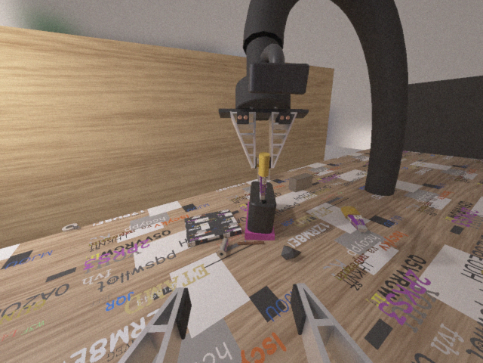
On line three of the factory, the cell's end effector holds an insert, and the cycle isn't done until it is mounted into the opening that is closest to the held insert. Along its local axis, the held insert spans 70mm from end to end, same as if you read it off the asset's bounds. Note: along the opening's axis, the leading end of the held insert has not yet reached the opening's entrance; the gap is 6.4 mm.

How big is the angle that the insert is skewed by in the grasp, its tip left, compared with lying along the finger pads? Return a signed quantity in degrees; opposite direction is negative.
0.0

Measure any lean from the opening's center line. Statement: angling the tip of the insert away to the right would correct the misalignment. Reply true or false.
false

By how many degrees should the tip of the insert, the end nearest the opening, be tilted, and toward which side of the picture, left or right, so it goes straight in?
3.7° to the left

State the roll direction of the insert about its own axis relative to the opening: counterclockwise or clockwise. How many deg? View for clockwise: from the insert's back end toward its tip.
Hard to tell from this view: probably between 30.0 degrees clockwise and 26.0 degrees counterclockwise. A closer look or another angle would help.

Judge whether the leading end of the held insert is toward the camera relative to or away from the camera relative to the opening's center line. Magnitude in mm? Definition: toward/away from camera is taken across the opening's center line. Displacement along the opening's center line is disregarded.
Unclear from this view: somewhere between 6.0 mm toward and 9.0 mm away. I'd look again from closer, or from another side.
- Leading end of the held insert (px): (262, 198)
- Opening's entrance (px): (264, 201)
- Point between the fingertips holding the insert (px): (262, 168)
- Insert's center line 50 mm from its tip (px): (263, 167)
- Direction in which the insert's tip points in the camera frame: [-0.01, 0.94, 0.35]
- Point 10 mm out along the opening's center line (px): (265, 196)
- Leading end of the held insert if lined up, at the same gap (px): (264, 198)
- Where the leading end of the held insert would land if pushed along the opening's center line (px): (261, 201)
